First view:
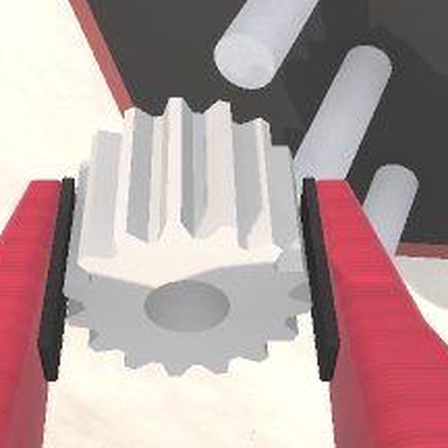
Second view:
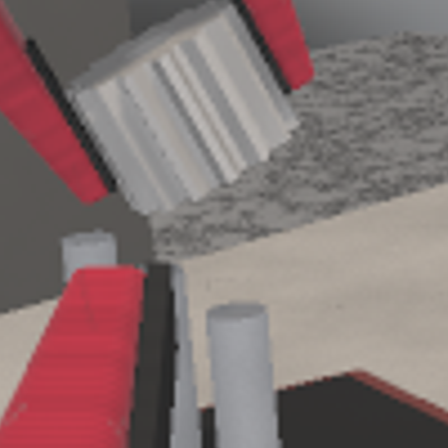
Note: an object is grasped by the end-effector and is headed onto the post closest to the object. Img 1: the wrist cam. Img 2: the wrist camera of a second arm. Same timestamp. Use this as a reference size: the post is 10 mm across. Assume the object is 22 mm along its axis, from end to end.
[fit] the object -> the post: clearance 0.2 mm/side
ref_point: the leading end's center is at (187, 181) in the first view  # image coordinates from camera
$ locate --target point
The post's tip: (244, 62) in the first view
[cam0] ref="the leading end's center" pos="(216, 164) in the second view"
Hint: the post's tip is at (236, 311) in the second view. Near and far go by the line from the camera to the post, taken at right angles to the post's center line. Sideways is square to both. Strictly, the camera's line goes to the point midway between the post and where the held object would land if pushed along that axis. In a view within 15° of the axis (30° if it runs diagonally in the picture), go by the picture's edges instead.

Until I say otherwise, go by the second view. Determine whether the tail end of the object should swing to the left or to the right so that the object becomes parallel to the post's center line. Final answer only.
Right
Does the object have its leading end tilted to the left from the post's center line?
No
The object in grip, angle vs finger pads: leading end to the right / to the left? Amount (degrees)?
0°
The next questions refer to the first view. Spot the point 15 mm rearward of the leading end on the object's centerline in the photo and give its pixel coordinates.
(187, 264)
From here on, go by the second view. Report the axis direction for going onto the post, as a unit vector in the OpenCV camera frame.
[0.08, 0.96, 0.26]
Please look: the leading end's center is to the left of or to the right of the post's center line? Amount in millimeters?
1.0 mm left
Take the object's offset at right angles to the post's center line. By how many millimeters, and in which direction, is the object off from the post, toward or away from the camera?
4.3 mm away from the camera
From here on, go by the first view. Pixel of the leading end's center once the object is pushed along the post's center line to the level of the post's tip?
(247, 85)
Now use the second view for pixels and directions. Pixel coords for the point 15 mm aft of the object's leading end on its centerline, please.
(170, 83)
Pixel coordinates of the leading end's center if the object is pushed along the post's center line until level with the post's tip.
(229, 304)
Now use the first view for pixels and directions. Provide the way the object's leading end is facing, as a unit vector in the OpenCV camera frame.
[0.00, -0.69, 0.72]
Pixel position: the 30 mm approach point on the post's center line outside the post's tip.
(161, 190)
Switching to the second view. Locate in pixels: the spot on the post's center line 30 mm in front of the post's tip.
(219, 127)
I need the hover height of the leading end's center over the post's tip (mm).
23.2
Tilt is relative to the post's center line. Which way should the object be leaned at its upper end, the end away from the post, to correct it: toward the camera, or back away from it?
Back away from it
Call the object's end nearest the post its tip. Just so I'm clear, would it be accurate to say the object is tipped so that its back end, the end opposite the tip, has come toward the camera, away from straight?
Yes
